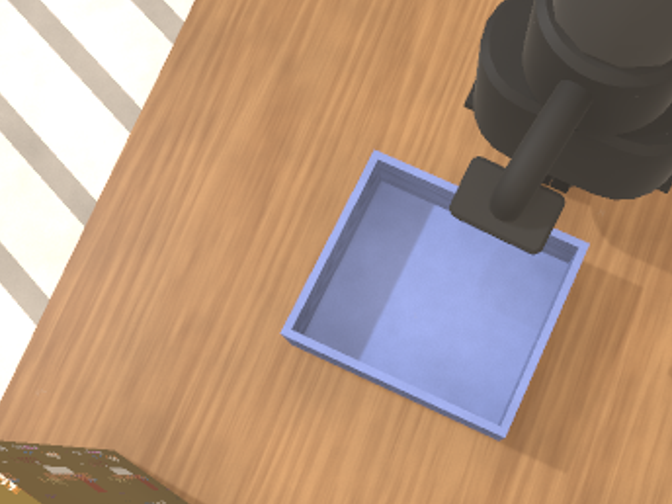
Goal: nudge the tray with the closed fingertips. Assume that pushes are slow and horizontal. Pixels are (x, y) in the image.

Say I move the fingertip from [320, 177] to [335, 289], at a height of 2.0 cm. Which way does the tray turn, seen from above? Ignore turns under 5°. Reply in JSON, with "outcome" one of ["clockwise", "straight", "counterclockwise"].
{"outcome": "counterclockwise"}
